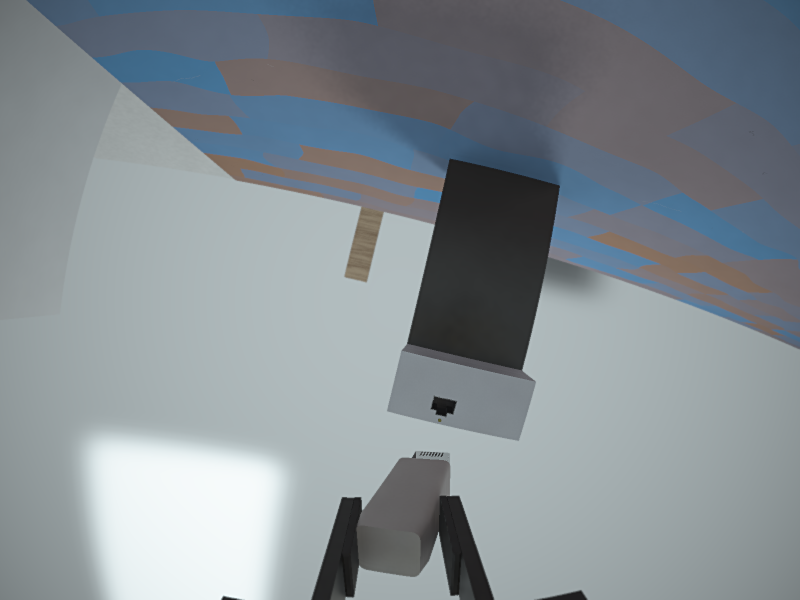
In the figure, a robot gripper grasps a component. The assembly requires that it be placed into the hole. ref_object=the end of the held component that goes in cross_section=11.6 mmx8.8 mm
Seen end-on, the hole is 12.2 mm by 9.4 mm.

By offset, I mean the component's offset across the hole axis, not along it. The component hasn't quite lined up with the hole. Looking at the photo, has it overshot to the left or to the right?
It has overshot to the left.
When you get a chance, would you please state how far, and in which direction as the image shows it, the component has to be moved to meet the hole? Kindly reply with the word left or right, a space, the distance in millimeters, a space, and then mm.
right 4.2 mm
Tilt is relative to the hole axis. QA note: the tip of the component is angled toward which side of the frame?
Right
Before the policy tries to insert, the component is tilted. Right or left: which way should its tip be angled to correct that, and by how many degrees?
Left, 9 degrees
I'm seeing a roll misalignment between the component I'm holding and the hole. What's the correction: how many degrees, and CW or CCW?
14° CW
